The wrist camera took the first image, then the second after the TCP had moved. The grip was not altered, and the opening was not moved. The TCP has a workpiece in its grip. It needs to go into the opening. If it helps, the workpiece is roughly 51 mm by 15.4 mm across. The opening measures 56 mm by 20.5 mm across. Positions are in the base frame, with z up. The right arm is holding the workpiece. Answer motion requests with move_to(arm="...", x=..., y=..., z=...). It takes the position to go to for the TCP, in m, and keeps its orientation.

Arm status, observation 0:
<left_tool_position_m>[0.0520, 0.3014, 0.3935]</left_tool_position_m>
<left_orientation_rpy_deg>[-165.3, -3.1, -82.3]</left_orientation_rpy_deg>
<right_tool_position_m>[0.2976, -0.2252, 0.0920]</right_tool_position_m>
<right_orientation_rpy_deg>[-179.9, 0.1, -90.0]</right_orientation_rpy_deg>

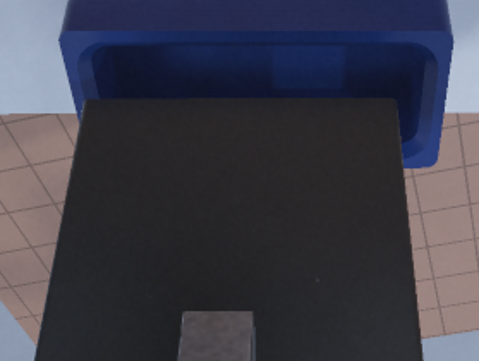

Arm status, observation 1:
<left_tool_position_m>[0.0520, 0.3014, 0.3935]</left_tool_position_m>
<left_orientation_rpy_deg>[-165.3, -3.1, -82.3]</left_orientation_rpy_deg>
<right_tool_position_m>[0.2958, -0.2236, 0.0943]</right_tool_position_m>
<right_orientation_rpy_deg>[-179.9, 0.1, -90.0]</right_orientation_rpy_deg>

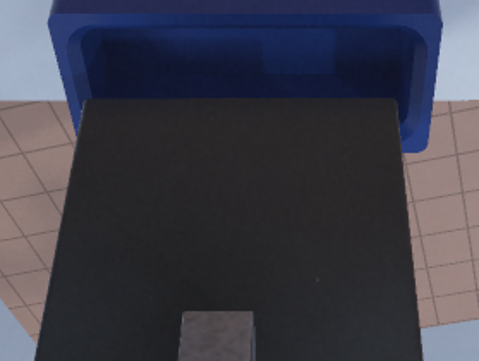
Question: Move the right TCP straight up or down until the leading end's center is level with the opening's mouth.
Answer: move_to(arm="right", x=0.2958, y=-0.2236, z=0.0853)
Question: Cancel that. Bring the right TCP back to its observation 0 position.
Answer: move_to(arm="right", x=0.2976, y=-0.2252, z=0.0920)
